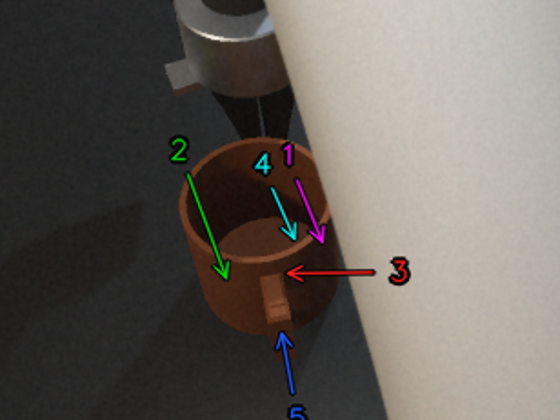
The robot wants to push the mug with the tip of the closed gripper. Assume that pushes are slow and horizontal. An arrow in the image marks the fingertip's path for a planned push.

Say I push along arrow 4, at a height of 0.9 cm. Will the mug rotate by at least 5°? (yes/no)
yes
